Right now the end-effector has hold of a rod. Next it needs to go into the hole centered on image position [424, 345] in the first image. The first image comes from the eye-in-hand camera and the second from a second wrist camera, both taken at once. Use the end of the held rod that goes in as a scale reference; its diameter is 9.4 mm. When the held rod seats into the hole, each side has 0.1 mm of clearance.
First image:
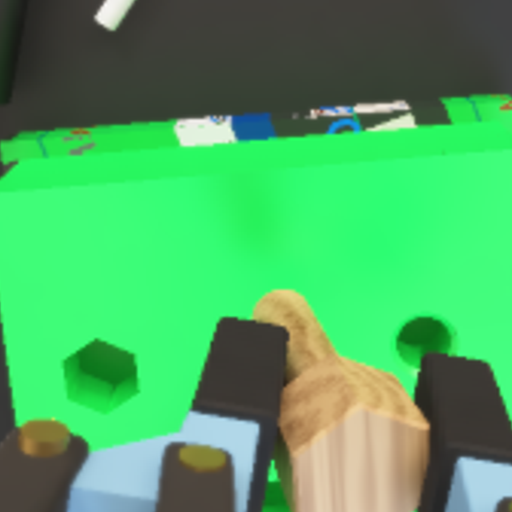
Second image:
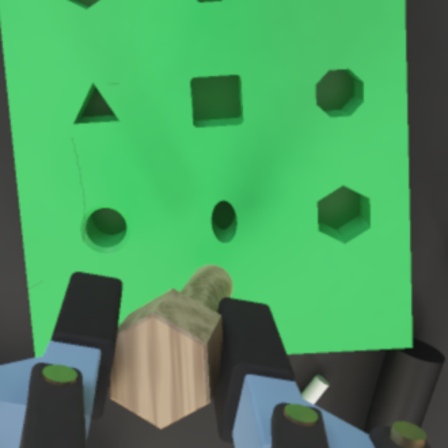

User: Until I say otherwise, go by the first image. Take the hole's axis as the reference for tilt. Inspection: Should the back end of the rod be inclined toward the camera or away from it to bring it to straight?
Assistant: The back end should be inclined 5° toward the camera.
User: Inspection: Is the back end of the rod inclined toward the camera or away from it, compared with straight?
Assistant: The back end is inclined 5° away from the camera.
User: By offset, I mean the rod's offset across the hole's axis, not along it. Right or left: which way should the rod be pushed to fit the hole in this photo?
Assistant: It should be pushed to the right.
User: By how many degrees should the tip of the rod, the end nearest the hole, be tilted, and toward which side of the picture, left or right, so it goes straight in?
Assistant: 11° to the right
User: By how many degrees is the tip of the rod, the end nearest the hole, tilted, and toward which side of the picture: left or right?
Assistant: 11° to the left
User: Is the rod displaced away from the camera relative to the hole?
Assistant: No
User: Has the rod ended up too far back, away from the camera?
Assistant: No
